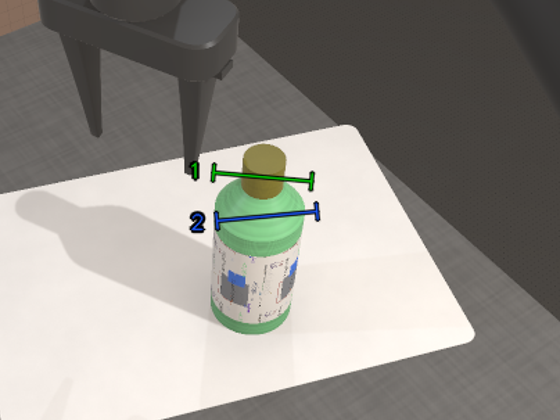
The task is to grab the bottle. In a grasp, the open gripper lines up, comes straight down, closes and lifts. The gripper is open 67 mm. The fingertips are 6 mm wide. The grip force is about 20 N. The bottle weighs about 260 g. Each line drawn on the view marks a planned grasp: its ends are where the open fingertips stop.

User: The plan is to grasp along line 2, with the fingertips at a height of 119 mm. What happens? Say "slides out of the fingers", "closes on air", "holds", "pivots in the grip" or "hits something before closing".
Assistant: slides out of the fingers
